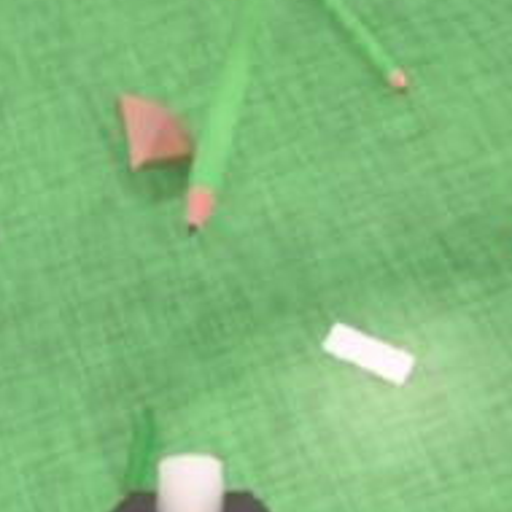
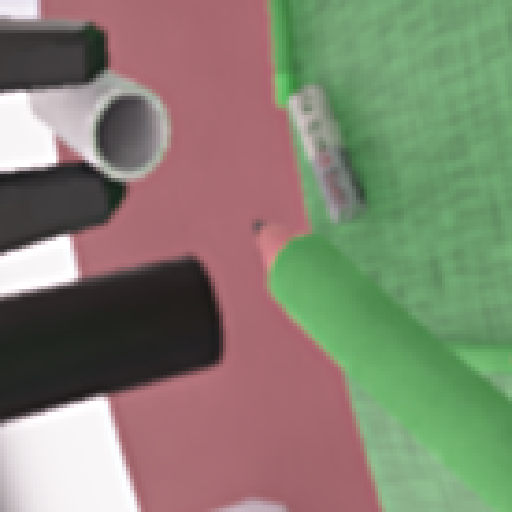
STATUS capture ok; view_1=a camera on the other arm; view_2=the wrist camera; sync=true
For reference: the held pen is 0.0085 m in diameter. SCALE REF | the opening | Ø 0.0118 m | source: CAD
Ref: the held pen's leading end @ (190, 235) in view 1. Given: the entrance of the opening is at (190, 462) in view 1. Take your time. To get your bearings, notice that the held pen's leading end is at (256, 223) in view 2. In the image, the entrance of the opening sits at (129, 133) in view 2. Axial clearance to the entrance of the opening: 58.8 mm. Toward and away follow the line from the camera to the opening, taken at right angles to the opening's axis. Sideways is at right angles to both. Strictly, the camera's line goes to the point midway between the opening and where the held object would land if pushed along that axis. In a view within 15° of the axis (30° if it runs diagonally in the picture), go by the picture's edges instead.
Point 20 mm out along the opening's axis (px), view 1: (190, 381)
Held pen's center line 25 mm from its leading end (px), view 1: (211, 157)
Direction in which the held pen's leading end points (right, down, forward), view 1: [-0.23, 0.92, -0.33]
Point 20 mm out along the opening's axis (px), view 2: (169, 156)
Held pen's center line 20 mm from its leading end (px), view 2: (342, 309)
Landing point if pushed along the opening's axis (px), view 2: (113, 137)
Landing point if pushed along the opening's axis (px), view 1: (190, 460)
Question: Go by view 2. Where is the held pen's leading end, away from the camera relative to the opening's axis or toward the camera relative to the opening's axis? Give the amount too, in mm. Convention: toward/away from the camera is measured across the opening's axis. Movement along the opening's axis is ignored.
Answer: Toward, 2.1 mm
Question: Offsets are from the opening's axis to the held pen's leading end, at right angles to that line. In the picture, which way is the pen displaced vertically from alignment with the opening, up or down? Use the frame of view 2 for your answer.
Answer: Down
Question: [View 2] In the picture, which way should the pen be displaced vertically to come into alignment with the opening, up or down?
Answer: Up
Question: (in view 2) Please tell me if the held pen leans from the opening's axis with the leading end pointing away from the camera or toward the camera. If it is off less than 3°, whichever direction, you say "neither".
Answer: Toward
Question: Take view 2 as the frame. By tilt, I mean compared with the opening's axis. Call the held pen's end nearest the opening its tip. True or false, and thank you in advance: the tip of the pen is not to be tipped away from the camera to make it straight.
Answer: False
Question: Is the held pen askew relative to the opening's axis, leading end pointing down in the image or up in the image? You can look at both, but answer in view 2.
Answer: Up
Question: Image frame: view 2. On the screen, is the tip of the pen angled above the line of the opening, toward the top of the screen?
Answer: Yes
